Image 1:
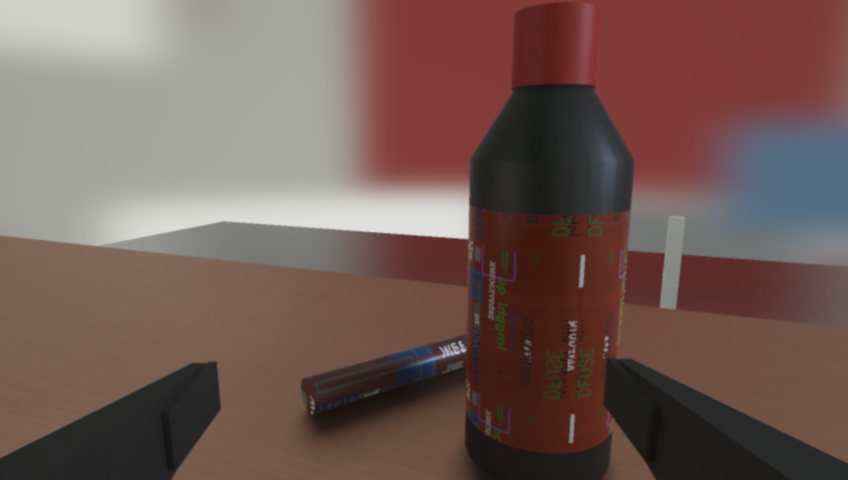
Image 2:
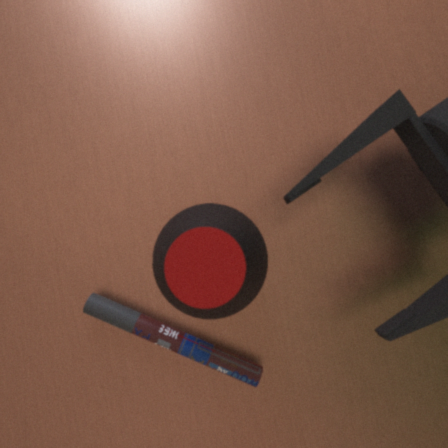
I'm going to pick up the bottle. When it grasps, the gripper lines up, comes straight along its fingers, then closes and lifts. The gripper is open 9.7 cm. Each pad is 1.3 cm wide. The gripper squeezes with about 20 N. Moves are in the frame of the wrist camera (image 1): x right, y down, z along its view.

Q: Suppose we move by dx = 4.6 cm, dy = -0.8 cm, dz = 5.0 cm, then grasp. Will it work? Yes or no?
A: Yes

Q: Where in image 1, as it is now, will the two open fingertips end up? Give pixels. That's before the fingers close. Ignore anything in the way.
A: [410, 321] and [683, 319]
